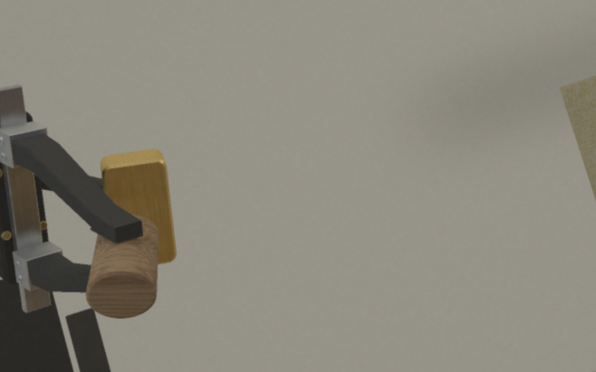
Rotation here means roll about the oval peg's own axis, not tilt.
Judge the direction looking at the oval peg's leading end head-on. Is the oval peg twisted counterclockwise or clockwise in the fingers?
clockwise
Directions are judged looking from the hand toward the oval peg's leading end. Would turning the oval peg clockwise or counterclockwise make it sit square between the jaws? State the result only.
clockwise
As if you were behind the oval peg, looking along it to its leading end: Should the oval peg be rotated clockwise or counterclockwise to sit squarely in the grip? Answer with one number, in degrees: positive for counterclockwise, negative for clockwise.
-7
